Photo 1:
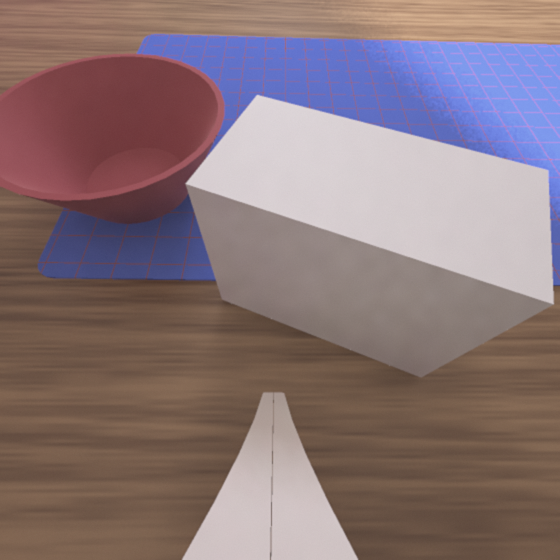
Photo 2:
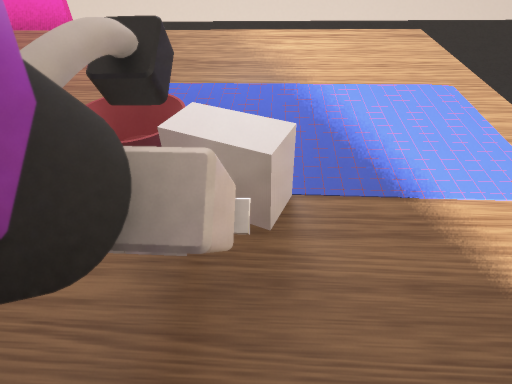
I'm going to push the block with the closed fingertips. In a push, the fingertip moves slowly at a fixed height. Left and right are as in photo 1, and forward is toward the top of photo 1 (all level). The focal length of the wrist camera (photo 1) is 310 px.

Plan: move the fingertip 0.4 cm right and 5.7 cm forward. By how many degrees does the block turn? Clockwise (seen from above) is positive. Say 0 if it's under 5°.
19
